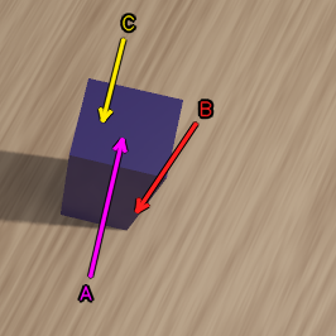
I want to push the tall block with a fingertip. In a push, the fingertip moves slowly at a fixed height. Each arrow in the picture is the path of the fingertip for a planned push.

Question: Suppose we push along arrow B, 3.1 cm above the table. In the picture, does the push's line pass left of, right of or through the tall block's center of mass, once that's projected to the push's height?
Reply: Right of it

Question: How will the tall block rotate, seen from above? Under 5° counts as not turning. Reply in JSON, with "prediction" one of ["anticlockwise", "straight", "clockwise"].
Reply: {"prediction": "clockwise"}
